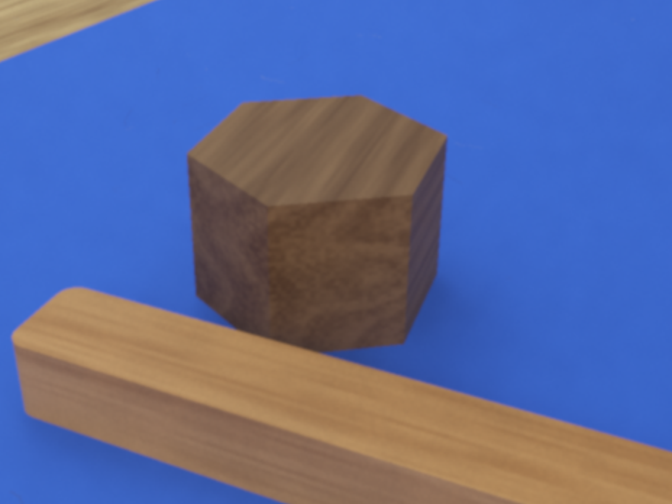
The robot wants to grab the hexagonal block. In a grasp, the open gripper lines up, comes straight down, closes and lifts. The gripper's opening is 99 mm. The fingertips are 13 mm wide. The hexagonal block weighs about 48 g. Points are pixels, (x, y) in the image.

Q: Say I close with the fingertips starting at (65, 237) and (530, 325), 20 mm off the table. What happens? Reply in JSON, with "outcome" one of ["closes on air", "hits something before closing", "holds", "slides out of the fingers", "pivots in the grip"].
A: {"outcome": "slides out of the fingers"}
